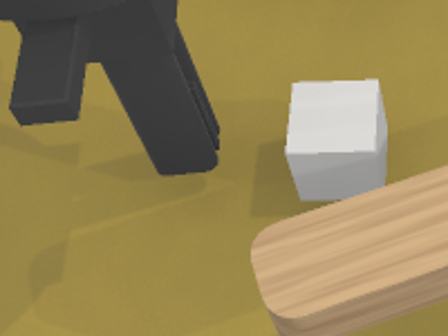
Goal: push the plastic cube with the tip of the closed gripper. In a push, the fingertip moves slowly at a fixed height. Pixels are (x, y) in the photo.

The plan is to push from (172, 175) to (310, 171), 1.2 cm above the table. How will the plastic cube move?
It slides, and turns counterclockwise by about 25° (seen from above).
